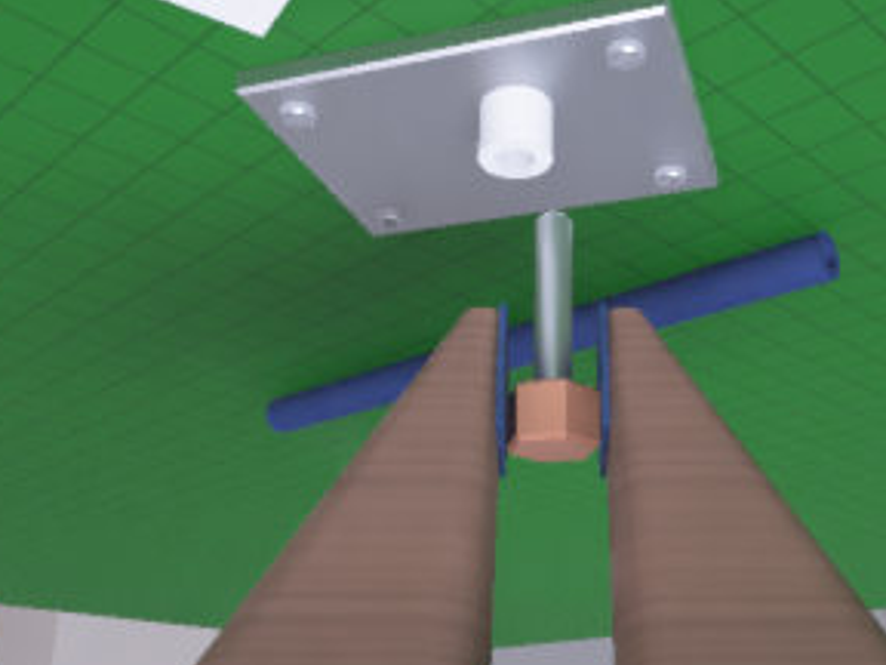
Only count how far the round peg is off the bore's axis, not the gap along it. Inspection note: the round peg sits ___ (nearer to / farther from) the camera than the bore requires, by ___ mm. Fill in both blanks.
Nearer to, 2.3 mm
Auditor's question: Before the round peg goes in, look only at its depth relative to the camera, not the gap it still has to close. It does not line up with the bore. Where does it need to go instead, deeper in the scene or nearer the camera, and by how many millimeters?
Deeper in the scene, 2.3 mm
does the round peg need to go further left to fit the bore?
yes
